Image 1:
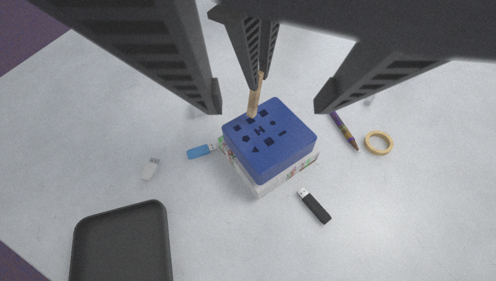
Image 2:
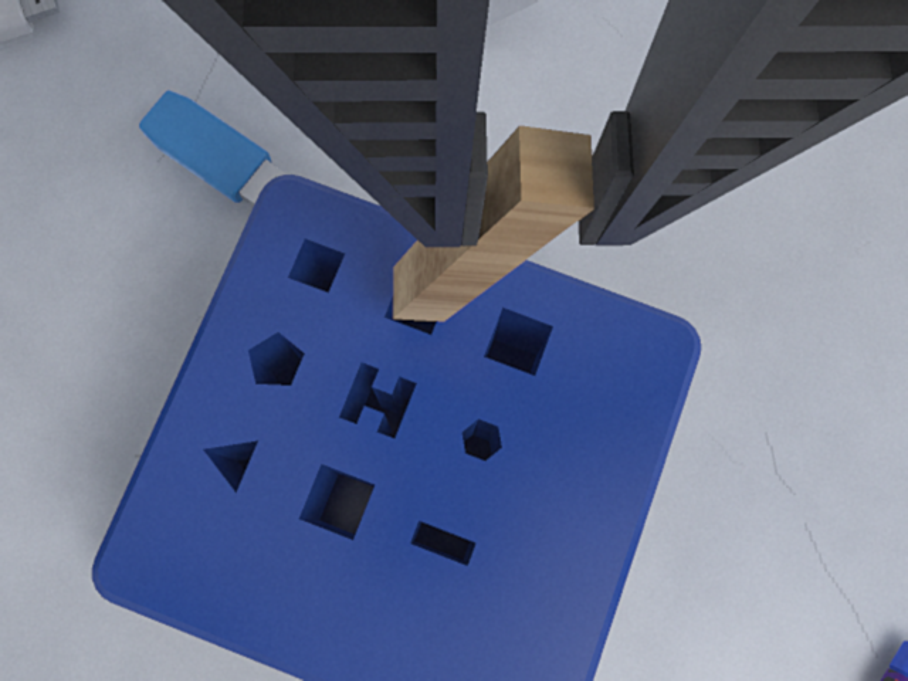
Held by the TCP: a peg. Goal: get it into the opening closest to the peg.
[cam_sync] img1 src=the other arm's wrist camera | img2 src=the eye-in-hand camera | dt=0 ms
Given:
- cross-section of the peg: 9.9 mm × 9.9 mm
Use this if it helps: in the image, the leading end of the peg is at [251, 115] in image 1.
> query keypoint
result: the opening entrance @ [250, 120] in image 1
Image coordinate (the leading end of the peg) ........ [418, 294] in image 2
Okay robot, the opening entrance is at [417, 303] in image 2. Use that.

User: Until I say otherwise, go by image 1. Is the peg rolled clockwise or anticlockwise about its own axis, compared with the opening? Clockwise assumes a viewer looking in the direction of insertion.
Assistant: Anticlockwise

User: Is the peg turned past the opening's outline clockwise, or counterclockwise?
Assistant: counterclockwise

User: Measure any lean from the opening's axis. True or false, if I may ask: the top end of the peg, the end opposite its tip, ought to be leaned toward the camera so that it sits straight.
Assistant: True

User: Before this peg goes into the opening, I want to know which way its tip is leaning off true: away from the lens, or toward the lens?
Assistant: Toward the lens

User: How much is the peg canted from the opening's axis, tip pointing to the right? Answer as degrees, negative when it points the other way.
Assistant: -9.4

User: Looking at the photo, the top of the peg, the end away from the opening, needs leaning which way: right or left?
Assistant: left

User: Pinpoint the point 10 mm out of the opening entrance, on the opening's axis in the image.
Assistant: [250, 115]

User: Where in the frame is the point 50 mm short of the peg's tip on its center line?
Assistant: [256, 82]

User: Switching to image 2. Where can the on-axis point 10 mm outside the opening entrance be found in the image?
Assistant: [415, 290]

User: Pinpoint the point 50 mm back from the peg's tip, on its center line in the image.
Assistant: [517, 203]

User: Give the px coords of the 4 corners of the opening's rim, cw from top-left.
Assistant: [402, 271], [449, 289], [431, 335], [383, 317]

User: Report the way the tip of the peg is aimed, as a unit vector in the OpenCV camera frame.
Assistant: [-0.31, 0.20, 0.93]

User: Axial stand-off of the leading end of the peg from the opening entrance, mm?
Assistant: 11.5 mm

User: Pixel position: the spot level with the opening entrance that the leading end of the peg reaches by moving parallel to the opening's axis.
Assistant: [419, 308]

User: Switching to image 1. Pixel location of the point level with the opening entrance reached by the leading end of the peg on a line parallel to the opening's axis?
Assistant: [251, 120]
